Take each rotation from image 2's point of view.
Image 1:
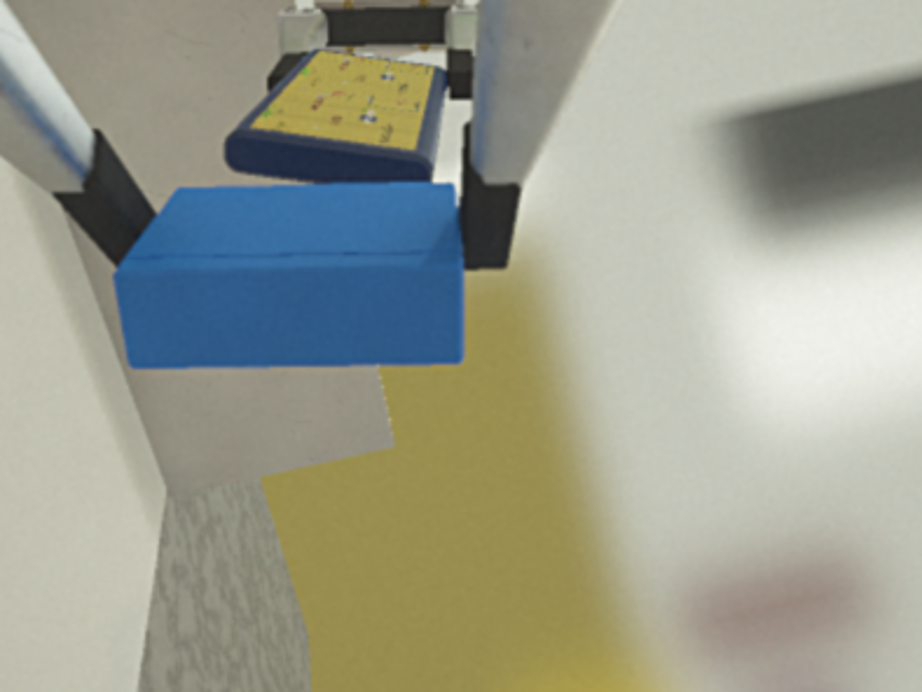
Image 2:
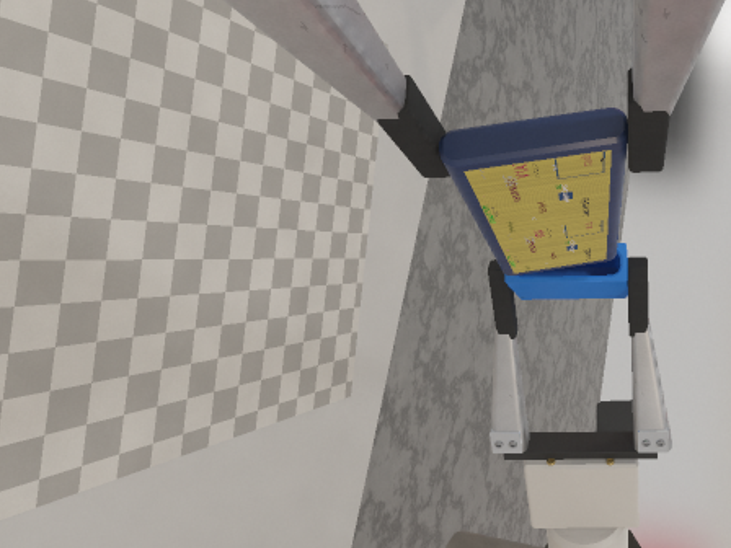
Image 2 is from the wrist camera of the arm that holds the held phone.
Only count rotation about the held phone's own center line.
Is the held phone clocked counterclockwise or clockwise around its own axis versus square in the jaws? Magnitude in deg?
Counterclockwise, 9 degrees

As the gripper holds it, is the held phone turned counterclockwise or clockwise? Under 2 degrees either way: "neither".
Counterclockwise
